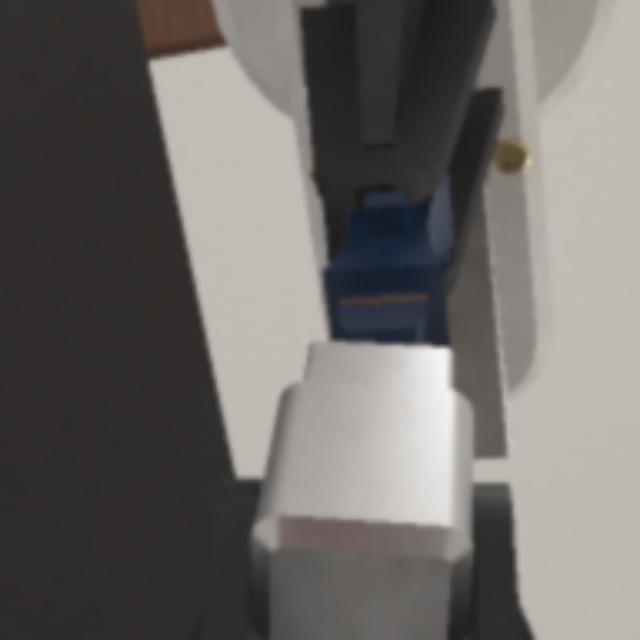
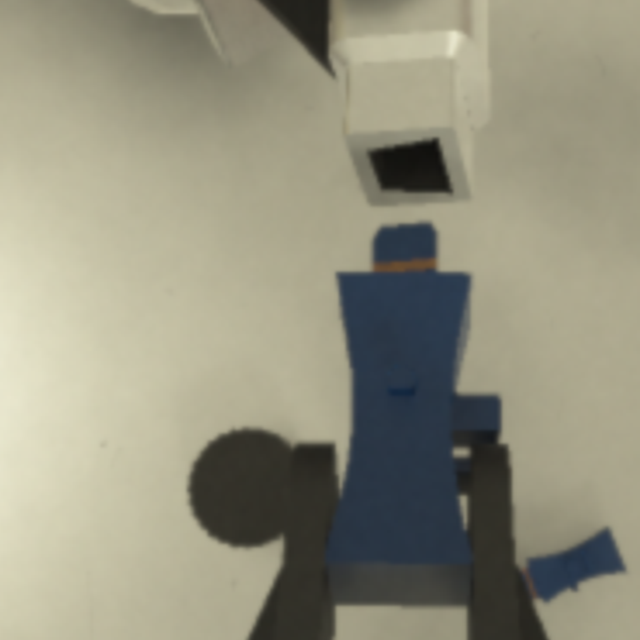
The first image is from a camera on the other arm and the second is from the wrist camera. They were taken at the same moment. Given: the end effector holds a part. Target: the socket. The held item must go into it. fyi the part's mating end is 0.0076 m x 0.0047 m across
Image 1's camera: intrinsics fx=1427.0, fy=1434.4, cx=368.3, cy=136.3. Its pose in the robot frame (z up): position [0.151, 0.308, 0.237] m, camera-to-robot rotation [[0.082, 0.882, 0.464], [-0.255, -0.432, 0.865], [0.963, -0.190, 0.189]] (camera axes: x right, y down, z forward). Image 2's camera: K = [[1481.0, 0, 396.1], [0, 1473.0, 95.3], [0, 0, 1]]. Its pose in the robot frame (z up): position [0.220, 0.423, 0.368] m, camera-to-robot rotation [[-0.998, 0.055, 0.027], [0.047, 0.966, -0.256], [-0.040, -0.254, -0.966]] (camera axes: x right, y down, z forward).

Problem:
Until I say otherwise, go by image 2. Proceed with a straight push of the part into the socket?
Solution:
Not yet. Turn the part 8° anticlockwise, as seen from its back end. Then slide it straight in.

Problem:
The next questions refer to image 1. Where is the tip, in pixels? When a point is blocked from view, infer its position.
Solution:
(383, 347)

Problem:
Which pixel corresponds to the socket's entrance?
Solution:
(379, 388)

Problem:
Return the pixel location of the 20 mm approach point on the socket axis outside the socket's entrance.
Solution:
(391, 263)

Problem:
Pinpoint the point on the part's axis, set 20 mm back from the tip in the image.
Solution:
(395, 232)

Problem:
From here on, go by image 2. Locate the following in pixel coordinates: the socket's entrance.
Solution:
(409, 168)

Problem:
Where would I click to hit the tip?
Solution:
(406, 240)

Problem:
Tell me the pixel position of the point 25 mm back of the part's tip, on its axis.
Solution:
(399, 577)

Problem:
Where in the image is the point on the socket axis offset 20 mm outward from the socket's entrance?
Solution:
(405, 415)

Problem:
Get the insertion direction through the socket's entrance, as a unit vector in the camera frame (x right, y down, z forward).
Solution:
[0.02, -0.84, 0.54]

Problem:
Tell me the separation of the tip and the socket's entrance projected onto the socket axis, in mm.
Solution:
6.2 mm

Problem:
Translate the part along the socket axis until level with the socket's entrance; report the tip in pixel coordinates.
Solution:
(407, 168)

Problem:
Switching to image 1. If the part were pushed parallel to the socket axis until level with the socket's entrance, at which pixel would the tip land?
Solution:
(379, 390)
